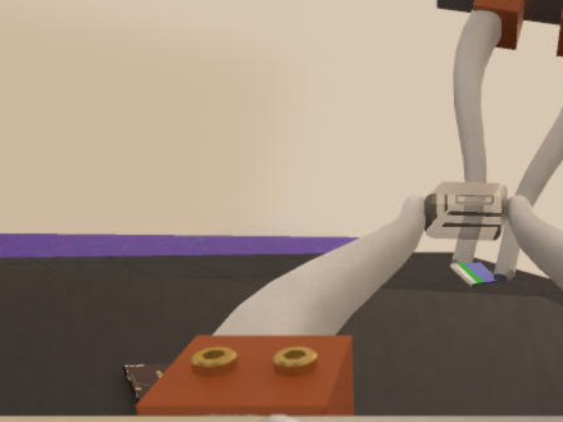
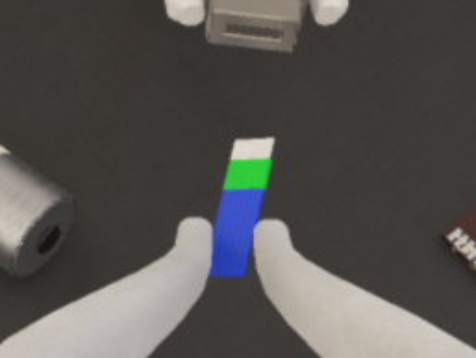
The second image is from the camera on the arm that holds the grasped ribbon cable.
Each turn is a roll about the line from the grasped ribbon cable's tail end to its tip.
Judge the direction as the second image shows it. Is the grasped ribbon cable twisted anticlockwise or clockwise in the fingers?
anticlockwise
